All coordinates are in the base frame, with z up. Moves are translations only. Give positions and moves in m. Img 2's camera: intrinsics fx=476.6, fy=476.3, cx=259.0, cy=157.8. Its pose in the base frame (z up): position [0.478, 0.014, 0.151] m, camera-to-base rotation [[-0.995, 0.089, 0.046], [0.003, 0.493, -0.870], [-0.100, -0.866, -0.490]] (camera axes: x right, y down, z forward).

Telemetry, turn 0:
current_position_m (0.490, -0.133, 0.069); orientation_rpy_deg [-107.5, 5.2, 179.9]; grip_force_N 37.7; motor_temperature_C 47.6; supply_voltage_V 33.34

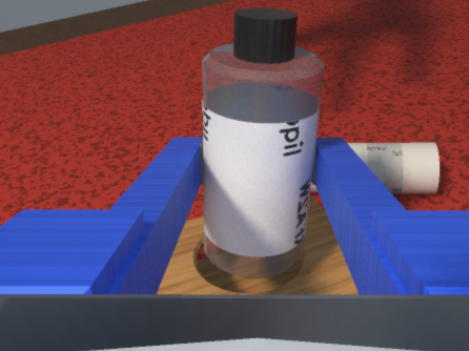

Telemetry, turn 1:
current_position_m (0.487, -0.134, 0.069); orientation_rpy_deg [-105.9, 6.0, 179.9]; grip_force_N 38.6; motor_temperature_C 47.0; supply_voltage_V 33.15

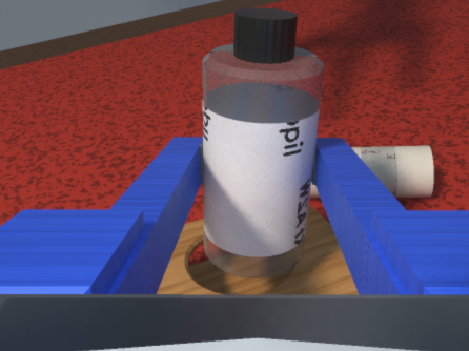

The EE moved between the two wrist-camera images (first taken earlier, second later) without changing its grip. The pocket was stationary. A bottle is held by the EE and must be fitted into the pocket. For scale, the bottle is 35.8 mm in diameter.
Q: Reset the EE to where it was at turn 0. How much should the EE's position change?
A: (0.003, 0.001, 0.000)
